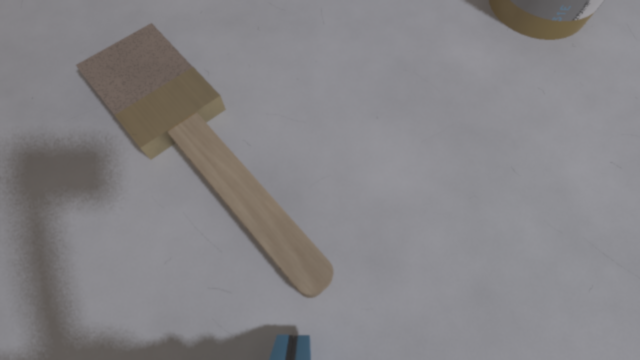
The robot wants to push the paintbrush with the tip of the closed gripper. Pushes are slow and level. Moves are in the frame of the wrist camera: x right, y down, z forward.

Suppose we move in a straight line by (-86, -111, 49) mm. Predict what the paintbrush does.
It slides, and turns clockwise by about 10° (seen from above).
